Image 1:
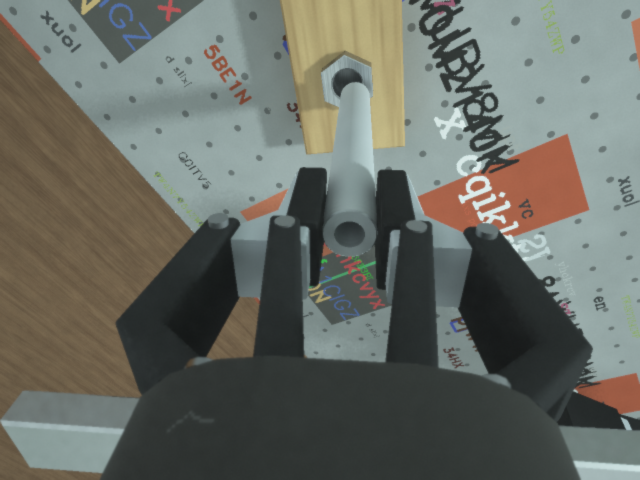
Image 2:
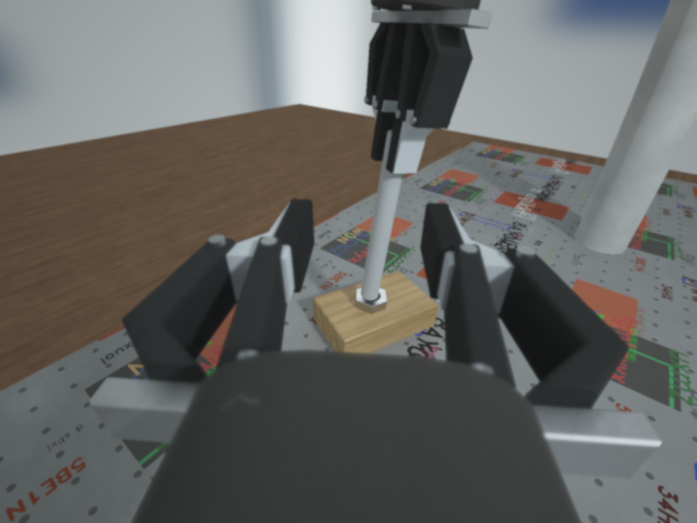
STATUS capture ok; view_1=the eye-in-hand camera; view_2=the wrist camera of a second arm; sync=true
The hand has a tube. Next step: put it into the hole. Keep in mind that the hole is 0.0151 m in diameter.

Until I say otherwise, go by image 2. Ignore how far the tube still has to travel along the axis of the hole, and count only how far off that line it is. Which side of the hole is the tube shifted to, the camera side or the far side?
The camera side, 5.8 mm.
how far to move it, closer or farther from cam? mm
farther, 5.8 mm
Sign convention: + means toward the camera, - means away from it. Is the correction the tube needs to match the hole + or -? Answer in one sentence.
The correction is -.
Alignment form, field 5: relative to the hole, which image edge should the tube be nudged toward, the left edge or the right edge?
Right edge
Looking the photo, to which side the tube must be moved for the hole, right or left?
Right
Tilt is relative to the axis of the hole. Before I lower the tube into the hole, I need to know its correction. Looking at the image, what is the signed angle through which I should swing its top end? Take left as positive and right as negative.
4.5°
